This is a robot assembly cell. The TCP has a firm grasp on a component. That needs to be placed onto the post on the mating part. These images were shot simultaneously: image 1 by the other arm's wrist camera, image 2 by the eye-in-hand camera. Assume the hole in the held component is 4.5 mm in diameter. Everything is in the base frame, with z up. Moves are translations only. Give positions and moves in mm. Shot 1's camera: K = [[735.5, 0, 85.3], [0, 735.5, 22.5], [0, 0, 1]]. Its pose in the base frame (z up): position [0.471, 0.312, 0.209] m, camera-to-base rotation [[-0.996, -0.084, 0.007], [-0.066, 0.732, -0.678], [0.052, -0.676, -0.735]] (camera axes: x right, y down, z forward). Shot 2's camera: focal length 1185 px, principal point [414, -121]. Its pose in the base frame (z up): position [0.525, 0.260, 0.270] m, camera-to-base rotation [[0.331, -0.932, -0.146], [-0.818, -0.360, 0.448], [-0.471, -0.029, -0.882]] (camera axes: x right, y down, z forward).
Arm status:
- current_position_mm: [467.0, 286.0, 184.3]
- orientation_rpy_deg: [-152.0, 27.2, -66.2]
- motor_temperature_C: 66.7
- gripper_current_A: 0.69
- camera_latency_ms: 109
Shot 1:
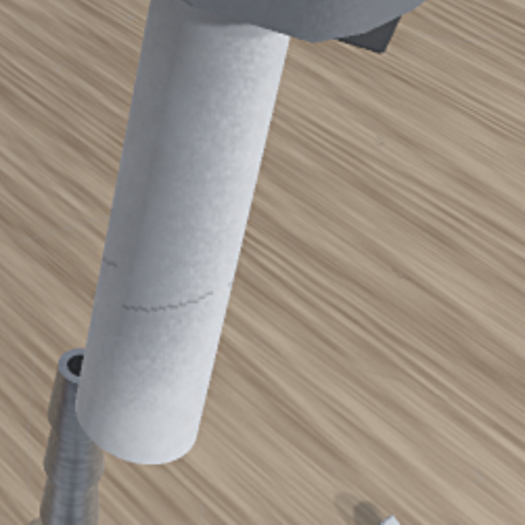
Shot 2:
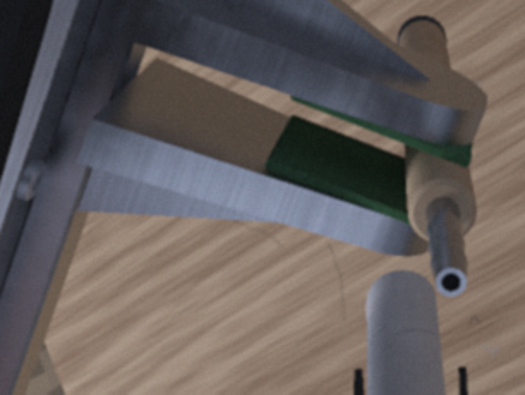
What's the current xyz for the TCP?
[467.0, 286.0, 184.3]
